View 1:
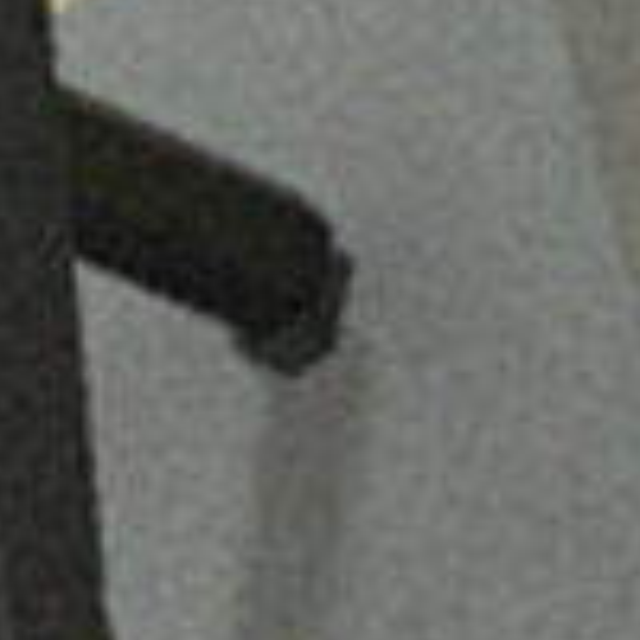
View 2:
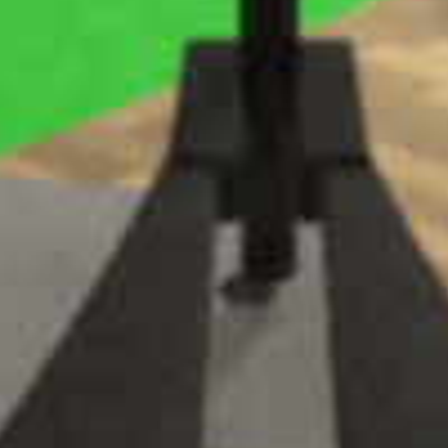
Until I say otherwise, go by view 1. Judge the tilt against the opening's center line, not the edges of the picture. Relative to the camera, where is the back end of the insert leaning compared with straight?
Away from the camera

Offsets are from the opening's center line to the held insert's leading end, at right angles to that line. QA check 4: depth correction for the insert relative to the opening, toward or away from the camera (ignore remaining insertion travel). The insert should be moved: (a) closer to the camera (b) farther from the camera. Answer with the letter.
b

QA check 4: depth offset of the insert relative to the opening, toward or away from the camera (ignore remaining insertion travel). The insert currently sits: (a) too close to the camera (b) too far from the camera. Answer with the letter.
a

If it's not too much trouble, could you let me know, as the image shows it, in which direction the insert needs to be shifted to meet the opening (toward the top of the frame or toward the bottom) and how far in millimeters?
Toward the bottom of the frame, 2 mm
